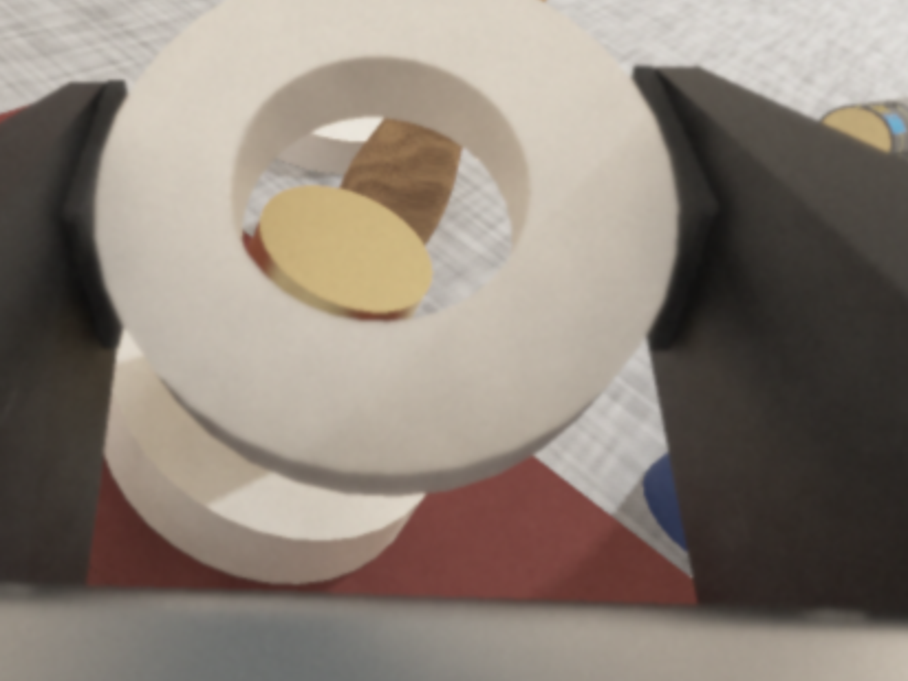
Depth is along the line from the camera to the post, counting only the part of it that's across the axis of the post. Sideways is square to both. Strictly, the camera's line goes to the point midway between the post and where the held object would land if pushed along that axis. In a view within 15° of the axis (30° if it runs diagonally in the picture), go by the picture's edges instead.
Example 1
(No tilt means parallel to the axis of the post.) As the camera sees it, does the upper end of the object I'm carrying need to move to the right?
Yes
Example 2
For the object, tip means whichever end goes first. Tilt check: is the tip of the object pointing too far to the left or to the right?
right
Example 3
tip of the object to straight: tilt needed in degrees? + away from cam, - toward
-32°
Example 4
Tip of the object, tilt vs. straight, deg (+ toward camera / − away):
-32°
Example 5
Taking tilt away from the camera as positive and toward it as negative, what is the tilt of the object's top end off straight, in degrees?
-32°
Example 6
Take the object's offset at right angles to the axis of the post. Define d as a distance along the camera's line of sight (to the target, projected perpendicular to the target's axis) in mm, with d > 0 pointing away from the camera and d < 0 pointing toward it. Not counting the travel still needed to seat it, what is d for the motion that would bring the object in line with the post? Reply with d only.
19
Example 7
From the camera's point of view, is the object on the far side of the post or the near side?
The near side
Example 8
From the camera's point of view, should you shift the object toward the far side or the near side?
The far side
